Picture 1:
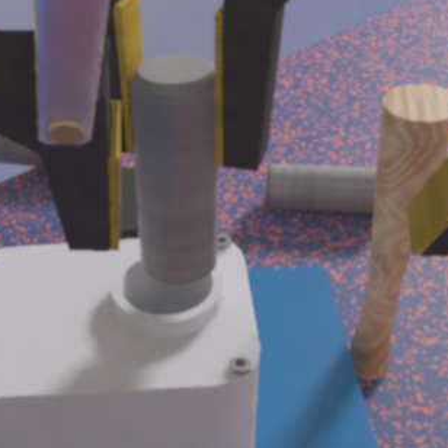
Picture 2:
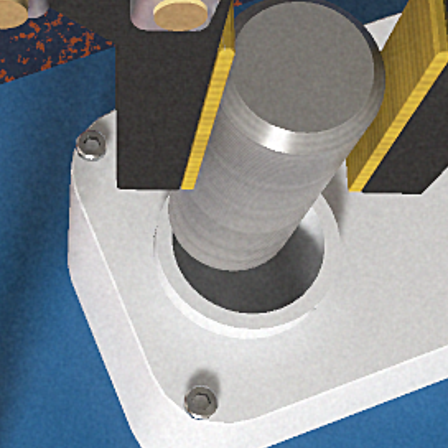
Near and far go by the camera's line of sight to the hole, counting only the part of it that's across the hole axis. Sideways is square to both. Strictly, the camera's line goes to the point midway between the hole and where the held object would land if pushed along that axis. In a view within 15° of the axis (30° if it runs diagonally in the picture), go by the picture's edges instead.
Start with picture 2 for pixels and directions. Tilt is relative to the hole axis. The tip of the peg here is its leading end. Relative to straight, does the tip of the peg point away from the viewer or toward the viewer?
away
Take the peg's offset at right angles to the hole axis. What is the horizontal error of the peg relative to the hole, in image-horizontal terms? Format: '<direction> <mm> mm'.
left 4 mm
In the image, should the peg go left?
No
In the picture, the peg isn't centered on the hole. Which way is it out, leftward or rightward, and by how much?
Leftward, 4 mm
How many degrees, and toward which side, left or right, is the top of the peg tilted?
2 degrees, right
